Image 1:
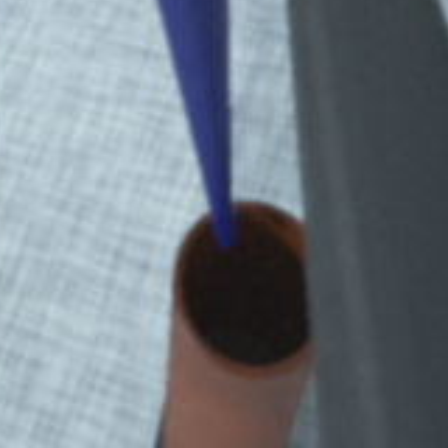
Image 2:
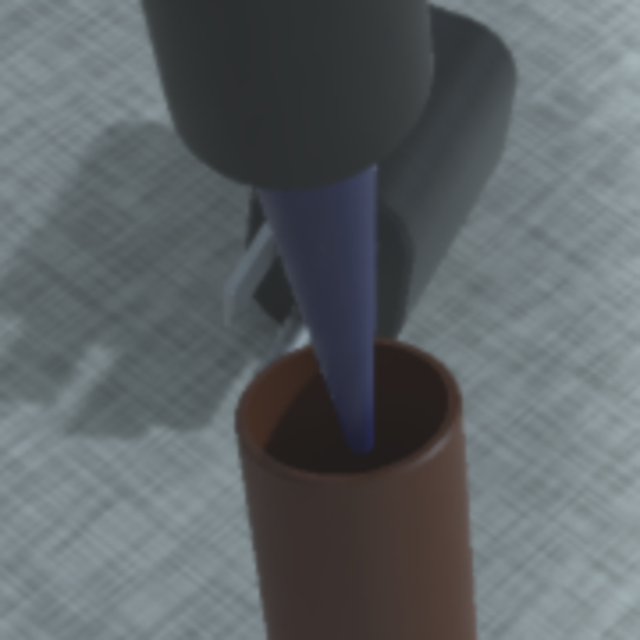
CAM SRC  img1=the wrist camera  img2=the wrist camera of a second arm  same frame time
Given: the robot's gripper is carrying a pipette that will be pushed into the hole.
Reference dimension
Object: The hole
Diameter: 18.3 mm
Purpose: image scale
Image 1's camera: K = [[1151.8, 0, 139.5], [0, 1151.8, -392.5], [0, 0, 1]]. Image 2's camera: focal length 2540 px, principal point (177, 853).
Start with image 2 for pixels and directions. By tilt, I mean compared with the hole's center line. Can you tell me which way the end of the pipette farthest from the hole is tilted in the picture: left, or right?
Left
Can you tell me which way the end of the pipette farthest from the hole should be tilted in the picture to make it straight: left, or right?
Right
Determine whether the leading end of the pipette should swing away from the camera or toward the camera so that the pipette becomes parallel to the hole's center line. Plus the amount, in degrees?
21° toward
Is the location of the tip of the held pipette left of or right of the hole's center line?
Right
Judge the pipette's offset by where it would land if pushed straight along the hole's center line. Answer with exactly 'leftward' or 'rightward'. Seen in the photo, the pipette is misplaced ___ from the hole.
rightward
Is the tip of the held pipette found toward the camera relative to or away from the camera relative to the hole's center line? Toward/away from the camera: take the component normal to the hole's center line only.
Toward
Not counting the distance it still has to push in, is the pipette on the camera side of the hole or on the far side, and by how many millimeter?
On the camera side, 5.8 mm.
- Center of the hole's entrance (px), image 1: (252, 283)
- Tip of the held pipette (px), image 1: (225, 240)
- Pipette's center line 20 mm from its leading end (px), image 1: (210, 127)
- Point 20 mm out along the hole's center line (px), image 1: (263, 226)
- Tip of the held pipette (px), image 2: (360, 443)
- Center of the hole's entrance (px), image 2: (347, 406)
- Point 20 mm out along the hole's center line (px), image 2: (327, 223)
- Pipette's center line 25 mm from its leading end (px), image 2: (335, 295)
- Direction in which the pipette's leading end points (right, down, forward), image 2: [0.15, 0.32, 0.94]
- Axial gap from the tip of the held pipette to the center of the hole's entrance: 0.5 mm
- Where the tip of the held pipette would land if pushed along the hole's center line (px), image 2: (361, 447)
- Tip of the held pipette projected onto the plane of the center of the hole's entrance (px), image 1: (225, 242)
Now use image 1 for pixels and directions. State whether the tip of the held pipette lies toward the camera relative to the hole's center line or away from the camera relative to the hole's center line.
Away
